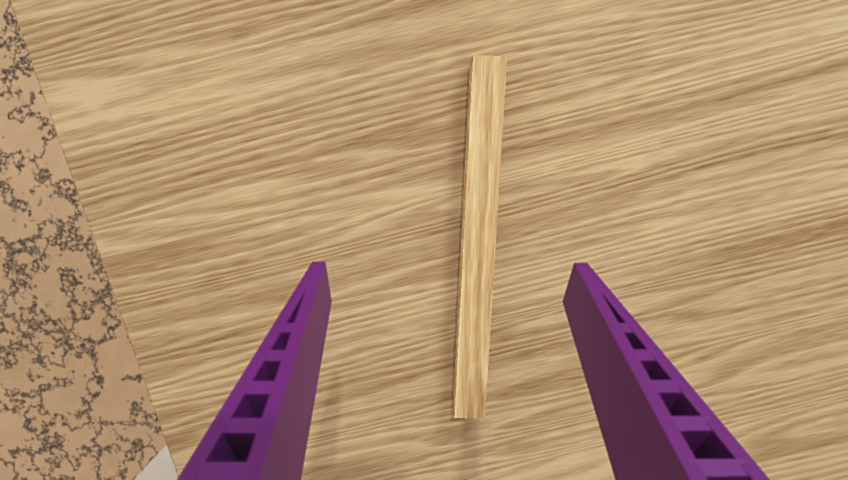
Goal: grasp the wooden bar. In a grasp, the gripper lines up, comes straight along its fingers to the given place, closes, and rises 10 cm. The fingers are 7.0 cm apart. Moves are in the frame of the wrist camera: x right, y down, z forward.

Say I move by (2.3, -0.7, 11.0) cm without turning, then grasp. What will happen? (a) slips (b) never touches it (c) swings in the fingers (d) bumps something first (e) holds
e

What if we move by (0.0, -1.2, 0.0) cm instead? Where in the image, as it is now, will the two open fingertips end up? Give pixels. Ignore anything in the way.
(328, 242) and (567, 242)

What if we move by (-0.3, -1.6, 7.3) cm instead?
(357, 230) and (510, 231)

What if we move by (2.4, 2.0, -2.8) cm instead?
(409, 383) and (715, 383)

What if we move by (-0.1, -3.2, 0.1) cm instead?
(326, 173) and (563, 174)

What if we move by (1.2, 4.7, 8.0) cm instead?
(390, 364) and (537, 364)

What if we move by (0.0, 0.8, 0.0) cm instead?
(328, 310) and (567, 310)

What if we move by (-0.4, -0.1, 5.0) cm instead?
(345, 267) and (517, 268)

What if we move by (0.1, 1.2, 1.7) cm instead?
(342, 312) and (553, 312)
